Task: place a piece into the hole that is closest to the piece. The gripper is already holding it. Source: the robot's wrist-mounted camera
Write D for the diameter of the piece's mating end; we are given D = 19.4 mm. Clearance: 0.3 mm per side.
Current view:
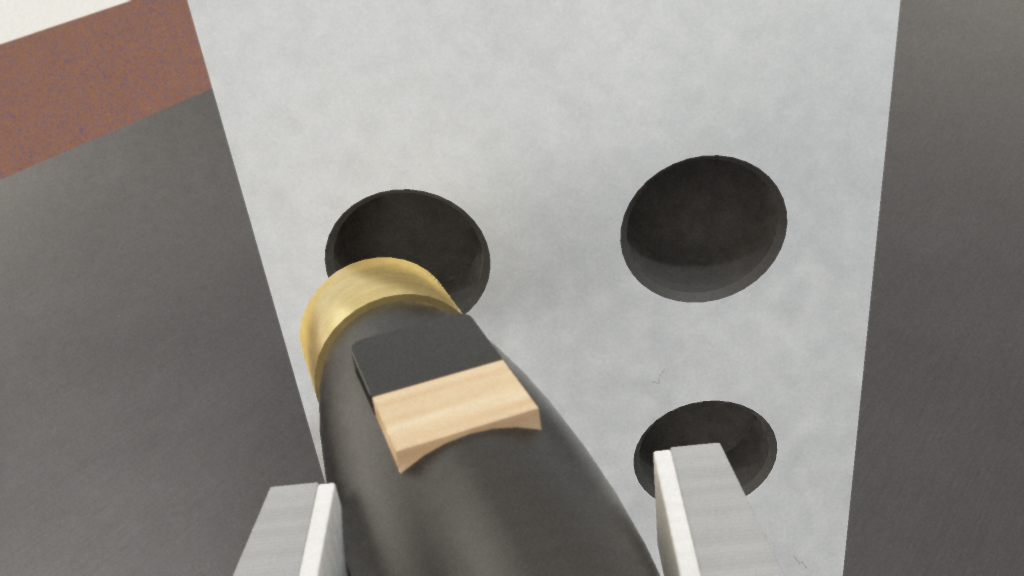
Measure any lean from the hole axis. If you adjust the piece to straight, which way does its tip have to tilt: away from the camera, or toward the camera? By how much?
Toward the camera, 12 degrees
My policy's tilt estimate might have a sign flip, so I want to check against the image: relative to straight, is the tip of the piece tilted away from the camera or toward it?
The tip is tilted away from the camera.
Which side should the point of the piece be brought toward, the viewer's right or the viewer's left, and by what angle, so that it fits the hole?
The viewer's right, 16°
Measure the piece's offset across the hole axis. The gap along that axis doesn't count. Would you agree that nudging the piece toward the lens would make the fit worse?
No
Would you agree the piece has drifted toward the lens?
No
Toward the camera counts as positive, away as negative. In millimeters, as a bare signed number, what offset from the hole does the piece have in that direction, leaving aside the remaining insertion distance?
-3.7
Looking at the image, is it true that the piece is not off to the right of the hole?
Yes
